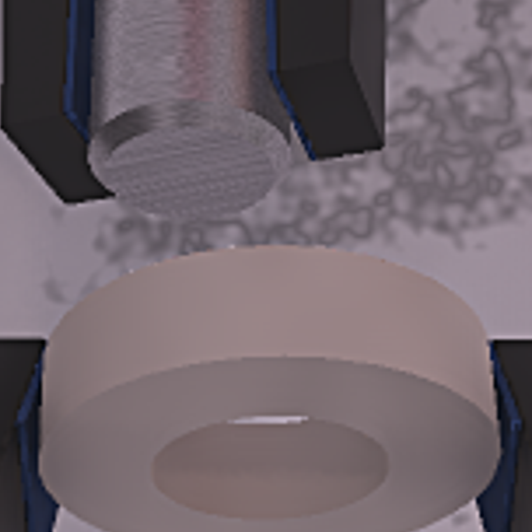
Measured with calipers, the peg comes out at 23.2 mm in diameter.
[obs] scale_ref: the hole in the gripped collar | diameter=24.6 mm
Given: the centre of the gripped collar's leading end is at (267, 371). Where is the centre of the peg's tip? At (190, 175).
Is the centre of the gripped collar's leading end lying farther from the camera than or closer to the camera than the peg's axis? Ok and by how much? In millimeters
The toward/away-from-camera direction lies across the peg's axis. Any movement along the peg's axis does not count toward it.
1 mm closer
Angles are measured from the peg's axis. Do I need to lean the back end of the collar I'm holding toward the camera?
No.
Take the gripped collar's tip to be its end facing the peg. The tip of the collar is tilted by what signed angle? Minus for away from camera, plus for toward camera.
-5°
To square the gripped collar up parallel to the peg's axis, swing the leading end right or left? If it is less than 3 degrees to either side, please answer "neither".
neither
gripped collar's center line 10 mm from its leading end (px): (269, 455)
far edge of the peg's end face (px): (192, 219)
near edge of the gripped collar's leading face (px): (273, 243)
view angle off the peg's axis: 57 degrees
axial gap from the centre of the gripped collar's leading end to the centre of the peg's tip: 25 mm
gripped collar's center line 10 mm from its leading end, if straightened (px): (267, 459)
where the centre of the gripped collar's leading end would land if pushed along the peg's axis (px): (264, 171)
